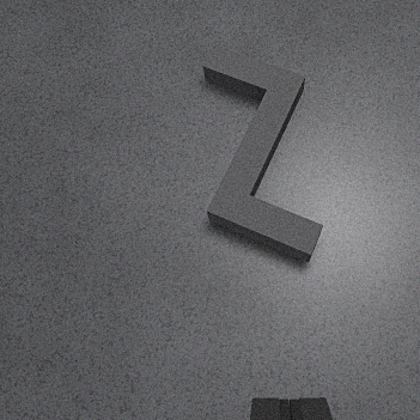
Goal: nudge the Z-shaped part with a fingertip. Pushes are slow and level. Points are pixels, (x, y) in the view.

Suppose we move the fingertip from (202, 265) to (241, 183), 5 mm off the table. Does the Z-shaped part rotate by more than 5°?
No
